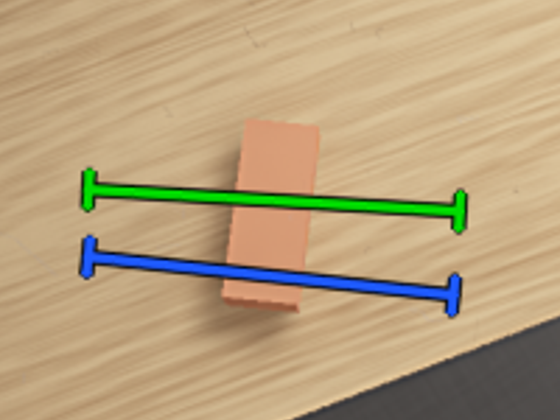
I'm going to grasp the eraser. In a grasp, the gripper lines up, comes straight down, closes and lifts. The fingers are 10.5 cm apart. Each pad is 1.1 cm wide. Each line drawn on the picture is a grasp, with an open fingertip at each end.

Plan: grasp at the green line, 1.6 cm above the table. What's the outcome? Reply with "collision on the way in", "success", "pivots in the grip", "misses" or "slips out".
misses
